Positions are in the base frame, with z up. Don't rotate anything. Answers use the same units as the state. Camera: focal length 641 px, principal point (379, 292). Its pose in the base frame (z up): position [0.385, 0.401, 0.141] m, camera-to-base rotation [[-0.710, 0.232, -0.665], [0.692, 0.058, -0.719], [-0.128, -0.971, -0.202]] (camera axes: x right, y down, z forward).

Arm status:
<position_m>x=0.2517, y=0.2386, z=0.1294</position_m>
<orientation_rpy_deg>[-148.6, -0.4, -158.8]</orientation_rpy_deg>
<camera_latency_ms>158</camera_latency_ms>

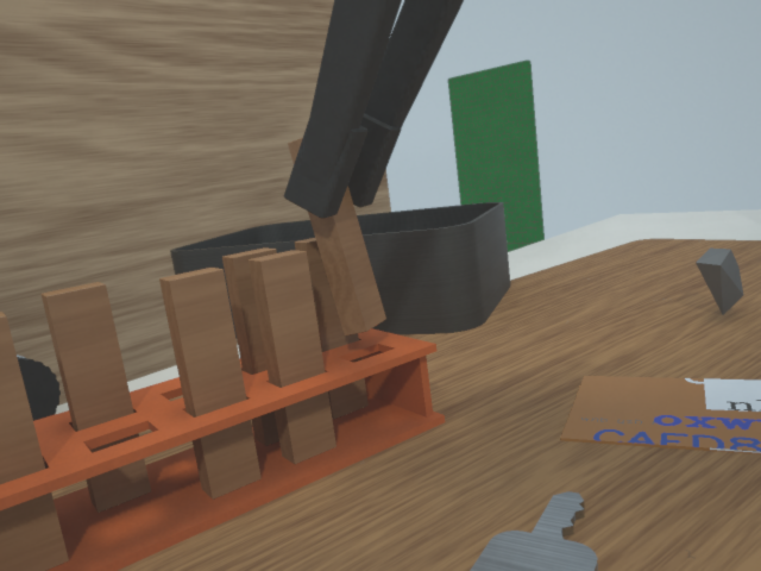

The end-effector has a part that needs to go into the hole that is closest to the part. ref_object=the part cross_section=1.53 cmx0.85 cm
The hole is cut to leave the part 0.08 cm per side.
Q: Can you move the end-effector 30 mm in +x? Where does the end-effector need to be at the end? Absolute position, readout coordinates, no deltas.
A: x=0.2817, y=0.2386, z=0.1294
